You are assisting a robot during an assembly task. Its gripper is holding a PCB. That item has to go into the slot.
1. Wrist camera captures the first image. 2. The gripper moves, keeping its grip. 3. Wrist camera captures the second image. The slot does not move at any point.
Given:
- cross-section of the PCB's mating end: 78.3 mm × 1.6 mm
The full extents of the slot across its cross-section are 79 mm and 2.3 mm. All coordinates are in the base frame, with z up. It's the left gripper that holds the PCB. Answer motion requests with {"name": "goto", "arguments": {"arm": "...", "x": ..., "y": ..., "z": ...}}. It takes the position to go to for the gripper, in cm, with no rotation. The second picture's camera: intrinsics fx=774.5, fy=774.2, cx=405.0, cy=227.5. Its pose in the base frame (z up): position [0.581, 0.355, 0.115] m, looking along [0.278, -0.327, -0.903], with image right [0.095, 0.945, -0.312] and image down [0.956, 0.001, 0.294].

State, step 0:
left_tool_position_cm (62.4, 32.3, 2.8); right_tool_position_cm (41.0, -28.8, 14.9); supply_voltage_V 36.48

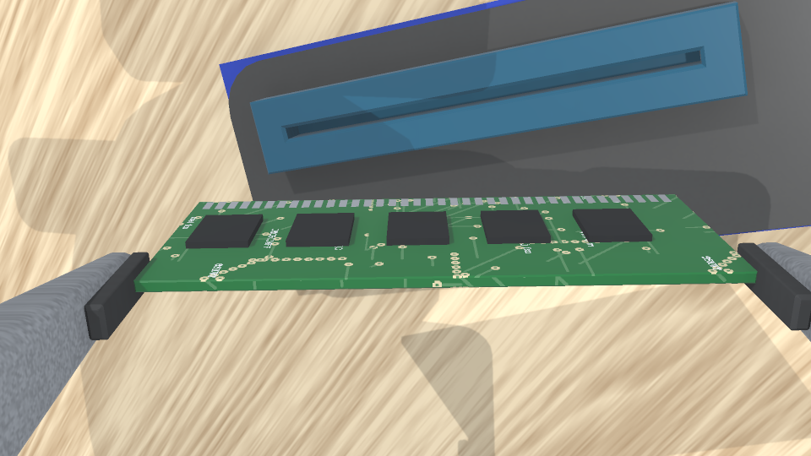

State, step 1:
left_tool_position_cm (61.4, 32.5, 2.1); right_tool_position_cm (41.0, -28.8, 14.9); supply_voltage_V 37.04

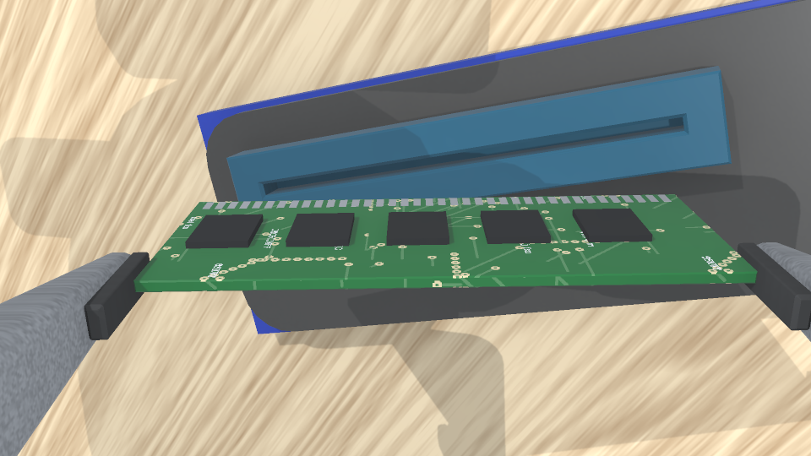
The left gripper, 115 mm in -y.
{"name": "goto", "arguments": {"arm": "left", "x": 61.4, "y": 21.0, "z": 2.1}}
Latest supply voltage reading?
37.04 V
